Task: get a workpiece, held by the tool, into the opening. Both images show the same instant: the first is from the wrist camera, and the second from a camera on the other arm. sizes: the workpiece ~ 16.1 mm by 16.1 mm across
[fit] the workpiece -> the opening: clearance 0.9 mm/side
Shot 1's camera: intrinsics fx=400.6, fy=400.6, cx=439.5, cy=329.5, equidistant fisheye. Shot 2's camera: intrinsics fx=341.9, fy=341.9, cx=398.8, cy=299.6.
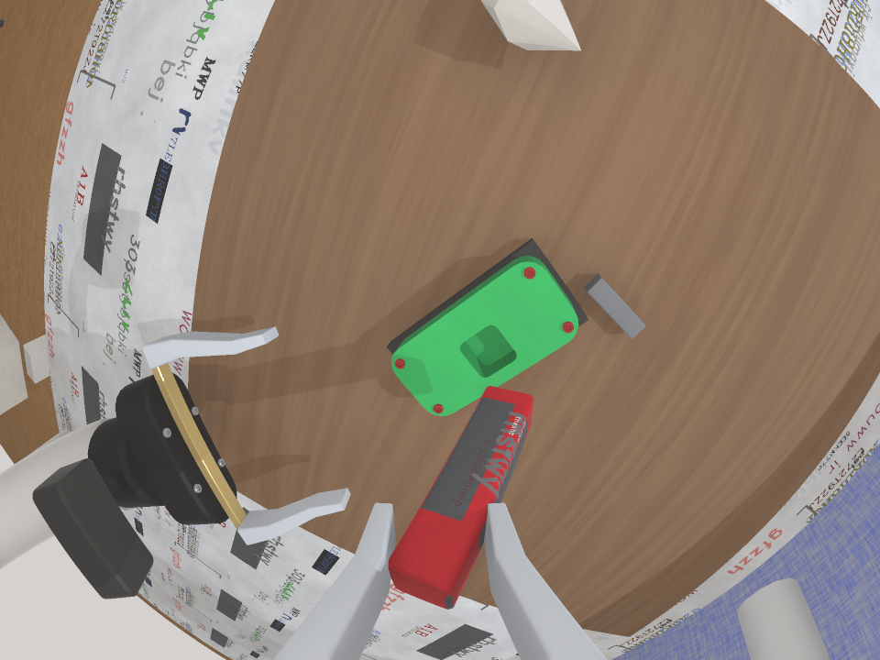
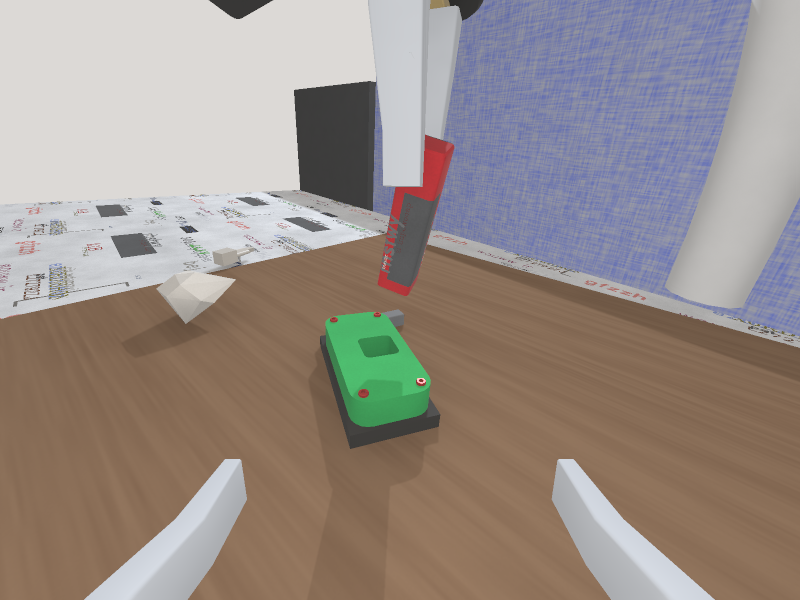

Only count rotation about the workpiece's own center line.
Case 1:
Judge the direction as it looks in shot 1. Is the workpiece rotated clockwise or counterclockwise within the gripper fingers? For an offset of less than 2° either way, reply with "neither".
counterclockwise
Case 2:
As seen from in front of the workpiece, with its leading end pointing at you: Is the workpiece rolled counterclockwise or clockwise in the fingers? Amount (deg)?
clockwise, 4°
